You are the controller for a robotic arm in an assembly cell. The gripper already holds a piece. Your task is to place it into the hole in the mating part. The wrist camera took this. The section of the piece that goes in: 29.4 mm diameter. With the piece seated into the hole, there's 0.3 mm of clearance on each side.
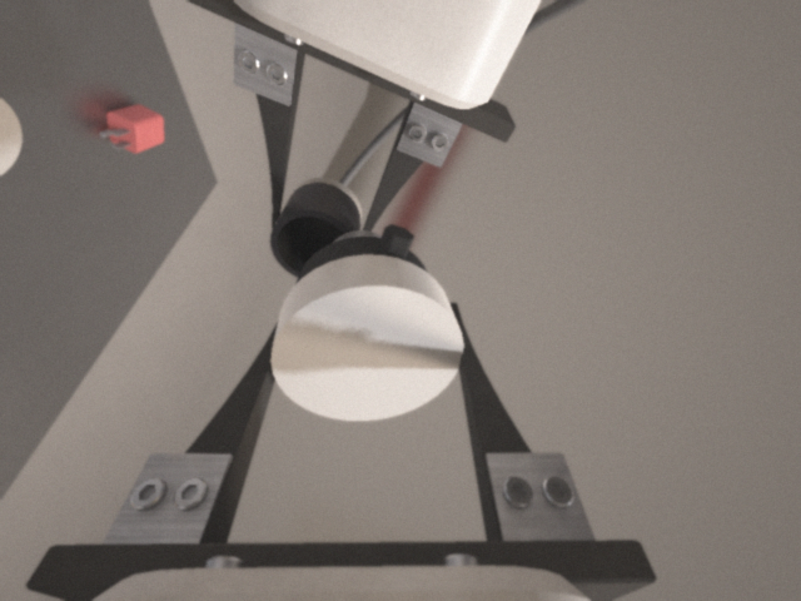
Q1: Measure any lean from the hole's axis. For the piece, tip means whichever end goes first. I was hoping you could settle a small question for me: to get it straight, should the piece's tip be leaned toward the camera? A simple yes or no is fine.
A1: Yes
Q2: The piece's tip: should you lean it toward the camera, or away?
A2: toward
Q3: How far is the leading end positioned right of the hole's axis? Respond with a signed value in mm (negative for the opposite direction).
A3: +20.2
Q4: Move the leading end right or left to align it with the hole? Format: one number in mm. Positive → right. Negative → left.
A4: -20.2
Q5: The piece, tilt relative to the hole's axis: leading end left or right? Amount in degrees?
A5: 6 degrees left
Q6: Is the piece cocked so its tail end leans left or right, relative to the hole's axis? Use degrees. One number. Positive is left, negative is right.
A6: -6
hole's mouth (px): (313, 249)
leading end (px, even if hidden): (361, 261)
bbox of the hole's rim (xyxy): [277, 216, 349, 277]
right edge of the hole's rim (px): (348, 257)
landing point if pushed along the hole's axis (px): (362, 254)
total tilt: 8 degrees
